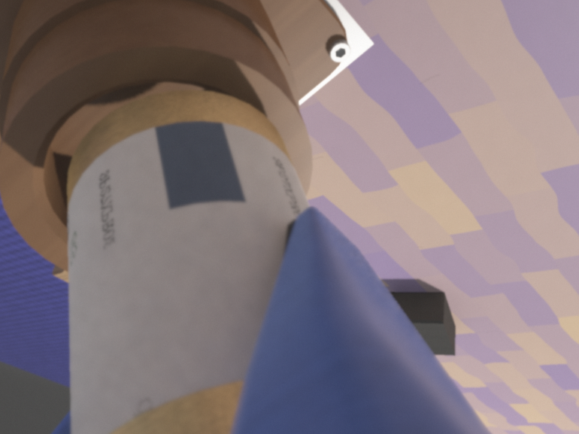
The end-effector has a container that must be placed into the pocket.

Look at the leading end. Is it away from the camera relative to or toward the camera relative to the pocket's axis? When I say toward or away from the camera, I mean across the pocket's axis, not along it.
toward

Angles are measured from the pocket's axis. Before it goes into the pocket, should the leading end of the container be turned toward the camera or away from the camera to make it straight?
away

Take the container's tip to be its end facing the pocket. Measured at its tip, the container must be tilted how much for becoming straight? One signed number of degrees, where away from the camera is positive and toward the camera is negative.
+2°

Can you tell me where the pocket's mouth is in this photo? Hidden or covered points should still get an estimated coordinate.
(163, 187)

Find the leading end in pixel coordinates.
(180, 177)

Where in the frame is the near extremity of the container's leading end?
(170, 94)

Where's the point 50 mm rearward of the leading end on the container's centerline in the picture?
(223, 386)

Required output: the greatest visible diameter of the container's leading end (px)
199 px

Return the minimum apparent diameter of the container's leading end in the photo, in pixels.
150 px

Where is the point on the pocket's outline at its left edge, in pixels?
(46, 202)

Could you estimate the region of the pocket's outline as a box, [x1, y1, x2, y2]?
[43, 88, 274, 265]

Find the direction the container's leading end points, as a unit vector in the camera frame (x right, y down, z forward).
[-0.22, -0.70, 0.68]

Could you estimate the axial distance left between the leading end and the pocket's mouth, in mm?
3.6 mm

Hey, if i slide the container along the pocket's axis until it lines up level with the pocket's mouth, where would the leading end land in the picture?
(179, 166)
